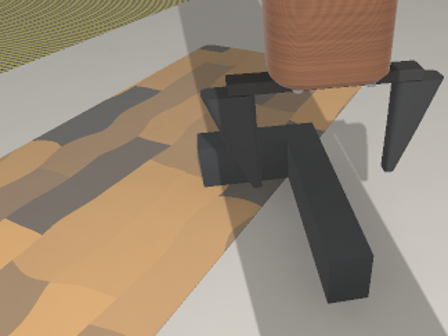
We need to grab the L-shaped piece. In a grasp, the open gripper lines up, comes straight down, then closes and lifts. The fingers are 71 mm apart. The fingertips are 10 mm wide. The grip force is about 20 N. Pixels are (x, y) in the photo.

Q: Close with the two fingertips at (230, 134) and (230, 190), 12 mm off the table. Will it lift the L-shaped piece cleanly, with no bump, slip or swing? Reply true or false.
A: true
